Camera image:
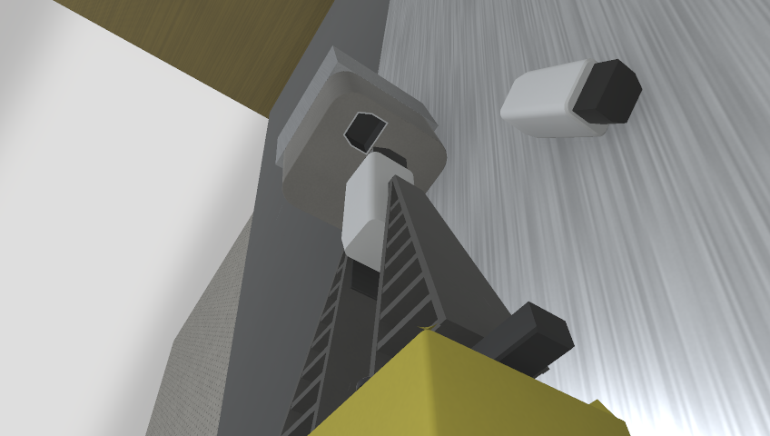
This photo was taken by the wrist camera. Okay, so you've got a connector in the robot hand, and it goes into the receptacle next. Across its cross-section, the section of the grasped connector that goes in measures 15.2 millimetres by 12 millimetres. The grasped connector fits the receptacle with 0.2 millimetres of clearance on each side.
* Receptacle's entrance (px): (364, 131)
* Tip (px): (379, 165)
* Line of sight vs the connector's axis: 32 degrees
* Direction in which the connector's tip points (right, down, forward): [-0.01, -0.61, 0.80]
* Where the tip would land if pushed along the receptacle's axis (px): (365, 125)
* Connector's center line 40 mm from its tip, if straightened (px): (399, 222)
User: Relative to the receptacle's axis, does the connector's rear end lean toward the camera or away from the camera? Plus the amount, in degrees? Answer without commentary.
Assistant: Away, 5 degrees
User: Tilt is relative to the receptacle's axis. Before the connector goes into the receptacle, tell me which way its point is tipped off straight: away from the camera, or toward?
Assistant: Toward
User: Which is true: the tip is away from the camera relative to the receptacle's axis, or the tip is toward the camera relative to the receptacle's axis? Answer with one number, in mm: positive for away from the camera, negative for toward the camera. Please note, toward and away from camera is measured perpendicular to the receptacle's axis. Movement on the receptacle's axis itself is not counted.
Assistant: -2.4
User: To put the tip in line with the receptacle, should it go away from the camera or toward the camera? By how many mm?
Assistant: Away, 2.4 mm
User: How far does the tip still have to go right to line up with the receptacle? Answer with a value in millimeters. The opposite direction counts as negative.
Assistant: -1.4
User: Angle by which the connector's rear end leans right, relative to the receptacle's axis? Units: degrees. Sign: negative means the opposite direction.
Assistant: -10
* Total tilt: 11 degrees
